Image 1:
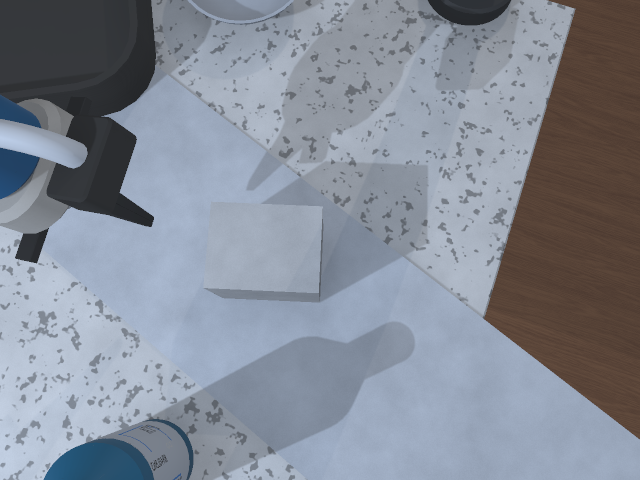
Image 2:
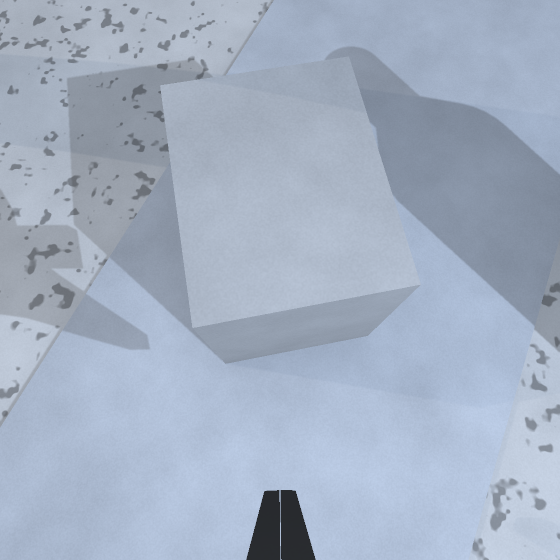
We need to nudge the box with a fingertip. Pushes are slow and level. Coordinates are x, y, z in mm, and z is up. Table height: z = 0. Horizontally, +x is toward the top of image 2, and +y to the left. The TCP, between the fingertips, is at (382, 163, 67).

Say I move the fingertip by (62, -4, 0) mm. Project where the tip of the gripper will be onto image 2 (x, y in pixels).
(291, 283)

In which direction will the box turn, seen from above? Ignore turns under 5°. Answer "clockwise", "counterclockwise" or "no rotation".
no rotation

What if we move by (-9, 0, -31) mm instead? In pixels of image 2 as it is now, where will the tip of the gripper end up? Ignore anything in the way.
(279, 512)

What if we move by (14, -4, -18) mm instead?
(291, 439)

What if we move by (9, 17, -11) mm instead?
(224, 458)

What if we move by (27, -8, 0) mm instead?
(305, 397)

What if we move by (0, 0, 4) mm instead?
(280, 500)

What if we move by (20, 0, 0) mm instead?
(280, 421)

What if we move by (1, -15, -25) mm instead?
(325, 481)
